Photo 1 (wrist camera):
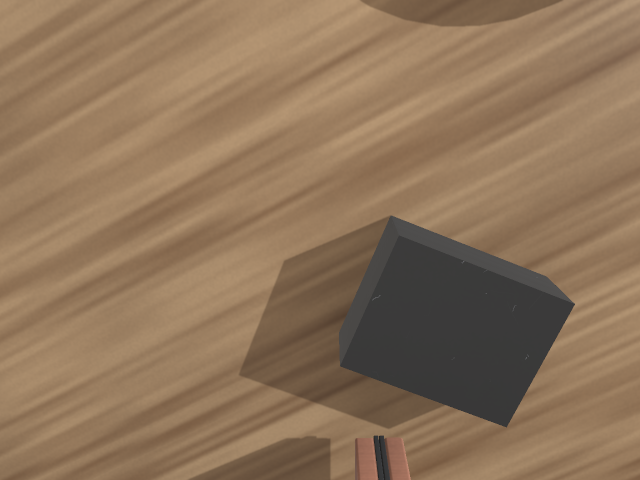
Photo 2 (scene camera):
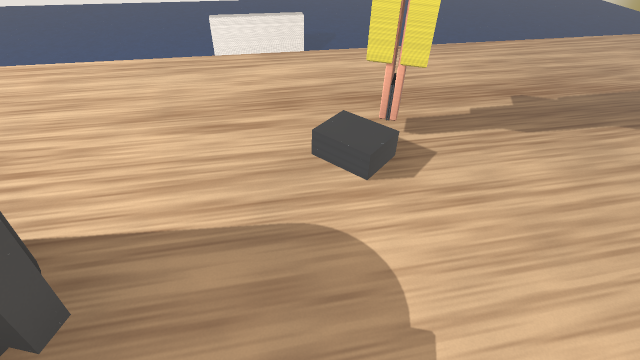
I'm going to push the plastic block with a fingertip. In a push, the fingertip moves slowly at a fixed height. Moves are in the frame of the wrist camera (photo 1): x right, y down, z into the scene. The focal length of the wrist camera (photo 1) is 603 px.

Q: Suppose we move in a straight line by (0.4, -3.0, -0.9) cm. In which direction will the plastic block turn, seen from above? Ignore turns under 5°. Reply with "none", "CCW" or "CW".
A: CW
